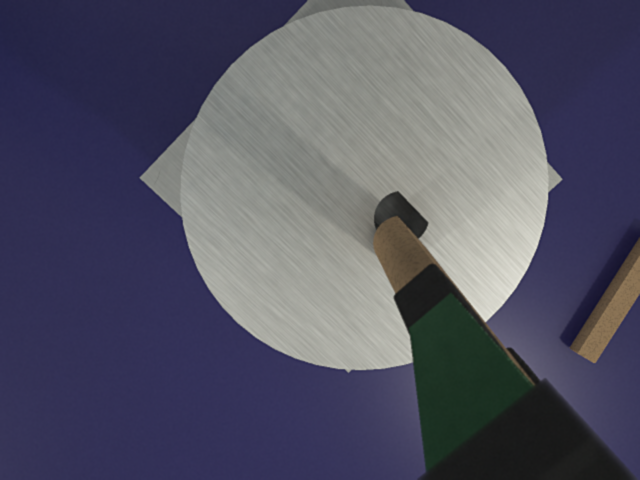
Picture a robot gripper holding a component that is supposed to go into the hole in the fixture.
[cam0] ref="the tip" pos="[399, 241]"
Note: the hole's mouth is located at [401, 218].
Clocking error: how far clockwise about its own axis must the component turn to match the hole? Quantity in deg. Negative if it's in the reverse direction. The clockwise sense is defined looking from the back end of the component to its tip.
-2
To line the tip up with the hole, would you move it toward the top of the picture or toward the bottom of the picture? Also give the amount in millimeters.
up, 7.6 mm
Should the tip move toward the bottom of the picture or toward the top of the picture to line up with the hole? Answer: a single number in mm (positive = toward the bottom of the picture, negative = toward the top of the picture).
-7.6
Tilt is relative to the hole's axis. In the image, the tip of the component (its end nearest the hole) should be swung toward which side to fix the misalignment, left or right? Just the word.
right
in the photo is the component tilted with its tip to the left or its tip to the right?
left
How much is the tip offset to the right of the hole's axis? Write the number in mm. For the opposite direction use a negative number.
-0.8
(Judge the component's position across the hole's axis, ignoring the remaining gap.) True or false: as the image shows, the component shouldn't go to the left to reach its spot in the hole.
True
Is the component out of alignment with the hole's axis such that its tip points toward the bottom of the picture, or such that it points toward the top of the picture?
up
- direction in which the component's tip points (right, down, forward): [-0.05, -0.27, 0.96]
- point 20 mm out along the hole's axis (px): [411, 231]
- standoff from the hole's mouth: 2.4 mm
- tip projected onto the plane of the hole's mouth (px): [398, 239]
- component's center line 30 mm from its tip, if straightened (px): [415, 266]
